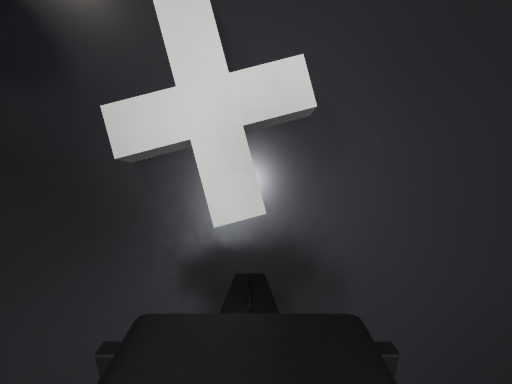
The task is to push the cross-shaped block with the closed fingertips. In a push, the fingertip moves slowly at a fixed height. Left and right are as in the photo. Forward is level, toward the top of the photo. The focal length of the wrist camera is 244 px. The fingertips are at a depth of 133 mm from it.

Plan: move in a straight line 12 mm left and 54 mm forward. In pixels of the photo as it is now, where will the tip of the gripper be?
(227, 181)

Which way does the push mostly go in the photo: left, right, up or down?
up

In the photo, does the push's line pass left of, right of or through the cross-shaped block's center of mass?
Through it

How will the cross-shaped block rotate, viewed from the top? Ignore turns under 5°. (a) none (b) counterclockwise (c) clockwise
a

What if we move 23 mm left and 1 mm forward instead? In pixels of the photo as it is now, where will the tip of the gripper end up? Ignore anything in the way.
(207, 279)
